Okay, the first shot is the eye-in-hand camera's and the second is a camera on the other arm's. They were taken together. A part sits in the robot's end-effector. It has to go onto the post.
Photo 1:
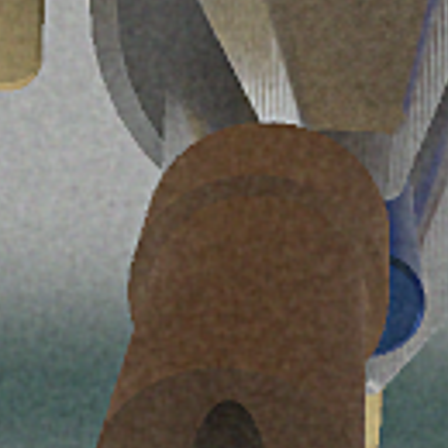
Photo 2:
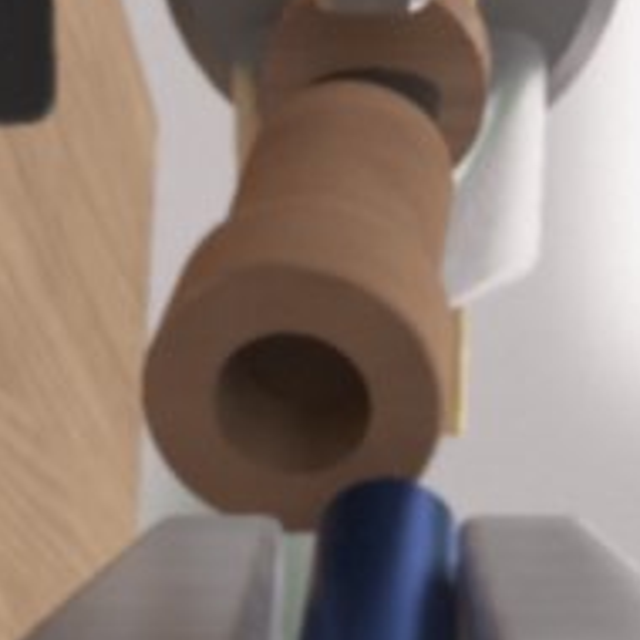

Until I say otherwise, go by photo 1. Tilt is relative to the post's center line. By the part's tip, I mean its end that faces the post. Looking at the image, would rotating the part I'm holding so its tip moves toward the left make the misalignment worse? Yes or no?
No

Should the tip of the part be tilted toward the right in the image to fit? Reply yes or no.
no

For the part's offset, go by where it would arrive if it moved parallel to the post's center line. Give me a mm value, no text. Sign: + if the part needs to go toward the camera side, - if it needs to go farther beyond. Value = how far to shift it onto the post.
-6.2

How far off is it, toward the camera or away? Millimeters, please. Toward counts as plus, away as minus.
+6.2 mm

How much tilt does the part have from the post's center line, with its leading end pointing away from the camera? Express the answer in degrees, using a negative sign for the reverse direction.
-2

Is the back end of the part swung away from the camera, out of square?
Yes

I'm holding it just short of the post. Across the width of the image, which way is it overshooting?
To the left.

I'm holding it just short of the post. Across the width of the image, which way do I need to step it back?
To the right.
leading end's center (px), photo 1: (266, 237)
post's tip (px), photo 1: (367, 307)
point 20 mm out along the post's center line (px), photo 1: (375, 431)
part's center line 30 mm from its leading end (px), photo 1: (234, 438)
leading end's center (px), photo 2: (291, 405)
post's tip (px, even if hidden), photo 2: (388, 538)
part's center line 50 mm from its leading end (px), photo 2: (365, 121)
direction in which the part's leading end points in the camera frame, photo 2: [-0.09, 0.51, -0.86]
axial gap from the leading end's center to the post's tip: 1.4 mm
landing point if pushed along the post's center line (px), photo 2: (289, 415)
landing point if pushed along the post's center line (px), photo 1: (267, 230)
